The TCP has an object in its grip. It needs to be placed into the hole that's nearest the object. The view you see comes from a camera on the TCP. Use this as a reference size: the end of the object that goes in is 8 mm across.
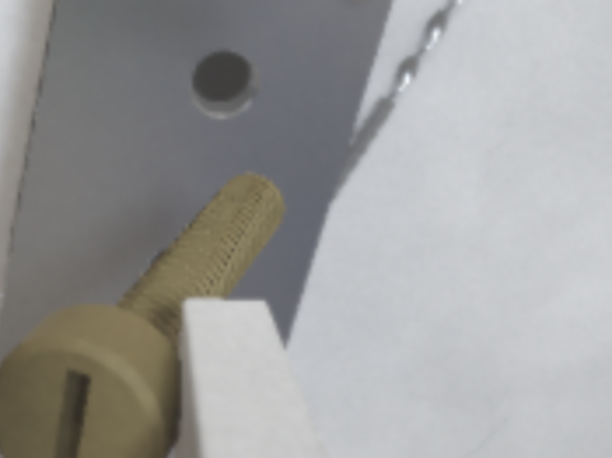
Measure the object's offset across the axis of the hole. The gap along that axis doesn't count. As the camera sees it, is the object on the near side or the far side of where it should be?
the far side

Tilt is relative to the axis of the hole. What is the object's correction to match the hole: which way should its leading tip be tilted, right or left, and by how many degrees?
Left, 18.9 degrees
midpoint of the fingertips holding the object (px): [86, 388]

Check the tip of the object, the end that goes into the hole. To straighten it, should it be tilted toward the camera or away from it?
Toward the camera
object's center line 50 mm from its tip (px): [99, 393]
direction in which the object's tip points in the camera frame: [0.36, -0.43, 0.83]
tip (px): [251, 205]
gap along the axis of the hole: 40.8 mm
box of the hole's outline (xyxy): [192, 52, 255, 114]
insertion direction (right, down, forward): [0.00, -0.48, 0.88]
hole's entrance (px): [223, 83]
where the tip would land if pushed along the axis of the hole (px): [221, 101]
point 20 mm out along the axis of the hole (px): [237, 127]
